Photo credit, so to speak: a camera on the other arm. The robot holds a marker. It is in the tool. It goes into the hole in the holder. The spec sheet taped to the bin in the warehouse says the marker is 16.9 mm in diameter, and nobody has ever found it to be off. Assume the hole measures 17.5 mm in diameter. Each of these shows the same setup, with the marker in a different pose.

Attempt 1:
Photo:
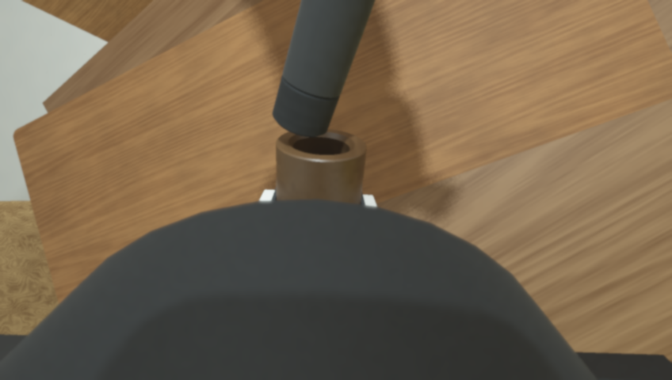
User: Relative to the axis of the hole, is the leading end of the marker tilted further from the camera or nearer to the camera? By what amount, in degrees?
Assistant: further, 8.7 deg

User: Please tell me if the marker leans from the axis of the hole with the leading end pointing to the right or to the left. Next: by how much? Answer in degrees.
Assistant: left, 14.9 deg

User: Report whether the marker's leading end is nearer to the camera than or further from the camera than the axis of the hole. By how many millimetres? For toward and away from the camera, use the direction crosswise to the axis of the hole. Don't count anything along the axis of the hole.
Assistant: nearer, 0.3 mm
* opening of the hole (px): (321, 142)
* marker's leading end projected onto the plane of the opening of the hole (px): (299, 141)
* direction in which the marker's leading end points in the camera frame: [-0.33, 0.76, 0.56]

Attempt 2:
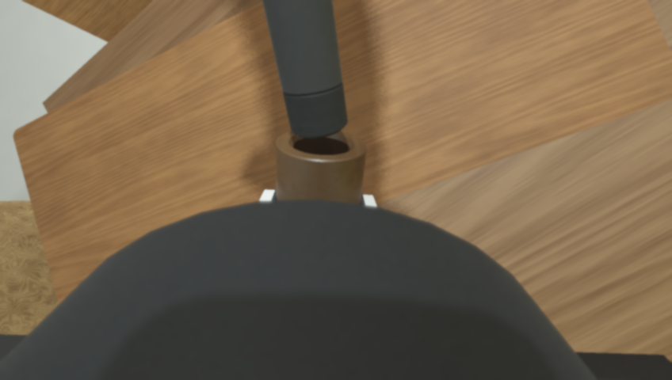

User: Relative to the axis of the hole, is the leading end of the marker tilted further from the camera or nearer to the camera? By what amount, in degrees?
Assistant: further, 3.8 deg

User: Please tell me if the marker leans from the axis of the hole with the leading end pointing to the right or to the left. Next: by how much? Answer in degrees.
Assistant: right, 11.9 deg

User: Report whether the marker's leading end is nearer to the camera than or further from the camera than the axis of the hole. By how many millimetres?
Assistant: nearer, 1.6 mm
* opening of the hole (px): (321, 142)
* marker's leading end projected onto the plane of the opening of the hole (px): (319, 144)
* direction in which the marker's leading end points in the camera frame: [0.14, 0.84, 0.53]

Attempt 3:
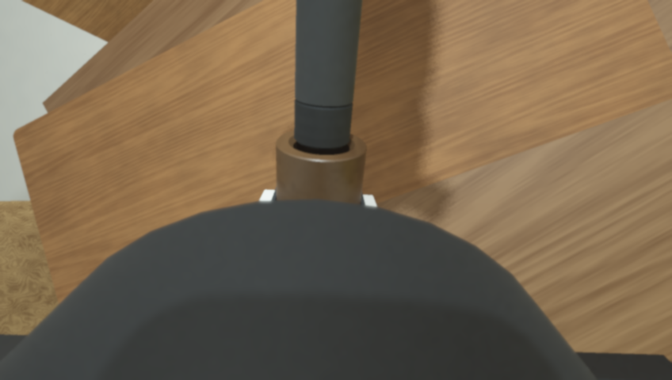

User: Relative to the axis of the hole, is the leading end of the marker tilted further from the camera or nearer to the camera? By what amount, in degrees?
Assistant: 0.0 deg

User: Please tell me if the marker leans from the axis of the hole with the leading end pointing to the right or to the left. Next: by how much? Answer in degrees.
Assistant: 0.0 deg

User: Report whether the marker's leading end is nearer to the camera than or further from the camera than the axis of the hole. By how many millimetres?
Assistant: 0.0 mm
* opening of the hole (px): (321, 142)
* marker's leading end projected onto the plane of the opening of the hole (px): (321, 142)
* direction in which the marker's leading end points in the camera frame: [-0.07, 0.88, 0.47]

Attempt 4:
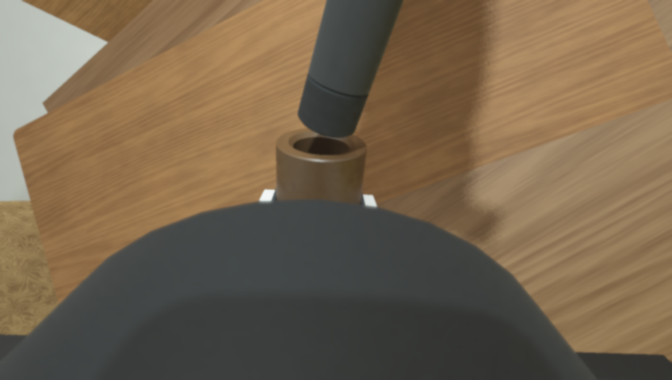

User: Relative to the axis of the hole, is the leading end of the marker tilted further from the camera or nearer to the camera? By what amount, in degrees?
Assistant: further, 8.2 deg

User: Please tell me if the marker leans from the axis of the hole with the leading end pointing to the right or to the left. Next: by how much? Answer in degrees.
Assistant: left, 12.9 deg

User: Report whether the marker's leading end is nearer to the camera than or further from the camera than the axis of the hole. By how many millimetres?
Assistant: nearer, 5.5 mm
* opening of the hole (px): (321, 142)
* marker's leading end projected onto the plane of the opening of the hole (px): (324, 149)
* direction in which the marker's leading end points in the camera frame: [-0.29, 0.77, 0.57]

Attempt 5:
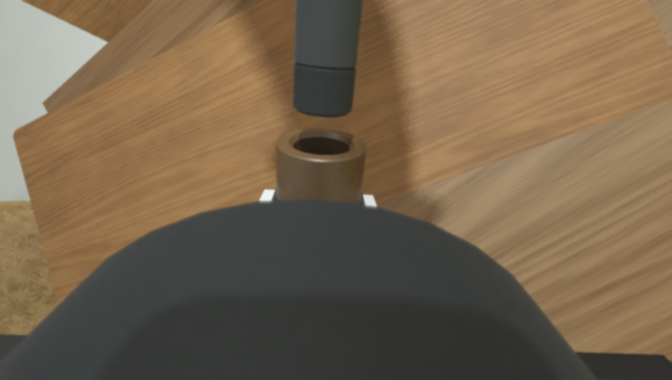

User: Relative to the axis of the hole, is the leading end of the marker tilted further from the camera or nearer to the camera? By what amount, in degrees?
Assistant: nearer, 2.1 deg

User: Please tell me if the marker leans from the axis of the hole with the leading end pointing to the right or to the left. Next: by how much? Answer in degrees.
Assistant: left, 0.7 deg

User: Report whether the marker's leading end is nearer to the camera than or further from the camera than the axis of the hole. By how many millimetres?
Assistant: nearer, 2.2 mm
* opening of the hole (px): (321, 142)
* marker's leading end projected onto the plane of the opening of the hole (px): (320, 144)
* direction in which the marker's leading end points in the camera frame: [-0.08, 0.90, 0.44]

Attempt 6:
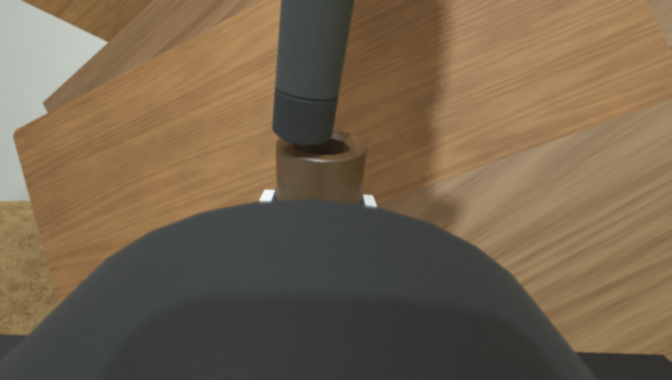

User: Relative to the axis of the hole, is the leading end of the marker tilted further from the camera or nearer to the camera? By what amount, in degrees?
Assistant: further, 3.7 deg

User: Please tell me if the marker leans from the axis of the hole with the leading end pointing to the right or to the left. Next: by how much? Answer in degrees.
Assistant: left, 5.0 deg

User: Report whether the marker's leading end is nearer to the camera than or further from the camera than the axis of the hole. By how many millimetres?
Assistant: nearer, 6.8 mm
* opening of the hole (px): (321, 142)
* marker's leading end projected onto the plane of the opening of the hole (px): (301, 149)
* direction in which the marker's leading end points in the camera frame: [-0.16, 0.84, 0.52]

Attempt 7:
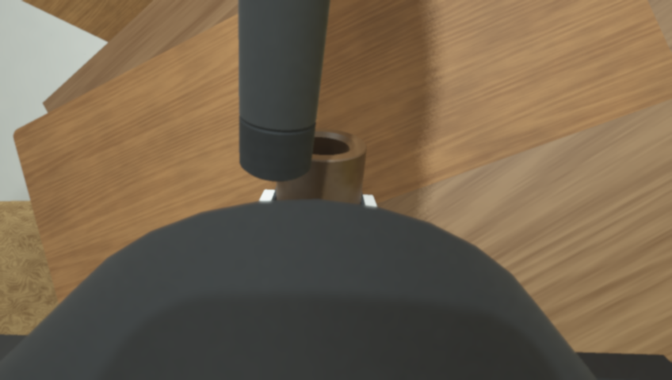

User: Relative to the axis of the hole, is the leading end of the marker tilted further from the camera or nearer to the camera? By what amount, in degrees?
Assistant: further, 4.8 deg

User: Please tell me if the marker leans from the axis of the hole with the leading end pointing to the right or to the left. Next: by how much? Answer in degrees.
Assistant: left, 3.7 deg

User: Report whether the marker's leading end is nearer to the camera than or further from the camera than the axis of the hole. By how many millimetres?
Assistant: nearer, 23.6 mm
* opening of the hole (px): (321, 142)
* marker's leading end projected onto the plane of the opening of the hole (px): (275, 174)
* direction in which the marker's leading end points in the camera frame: [-0.14, 0.83, 0.53]

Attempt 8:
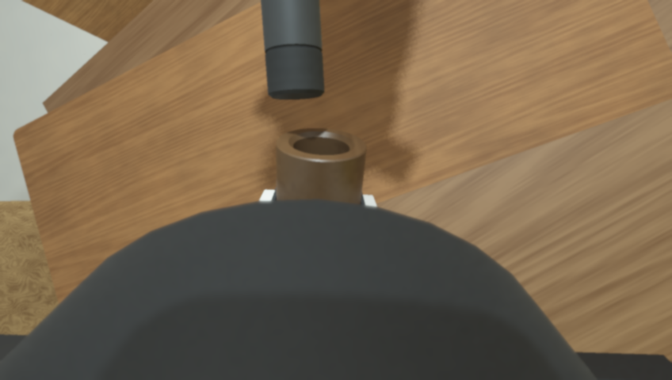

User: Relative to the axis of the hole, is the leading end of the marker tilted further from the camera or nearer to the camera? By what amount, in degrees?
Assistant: nearer, 20.7 deg

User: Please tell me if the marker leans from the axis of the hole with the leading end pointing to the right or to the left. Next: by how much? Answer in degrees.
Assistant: right, 5.6 deg

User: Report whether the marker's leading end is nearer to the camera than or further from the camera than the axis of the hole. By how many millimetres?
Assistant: further, 4.9 mm
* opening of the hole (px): (321, 142)
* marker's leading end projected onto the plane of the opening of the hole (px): (296, 135)
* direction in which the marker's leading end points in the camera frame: [0.05, 0.99, 0.14]
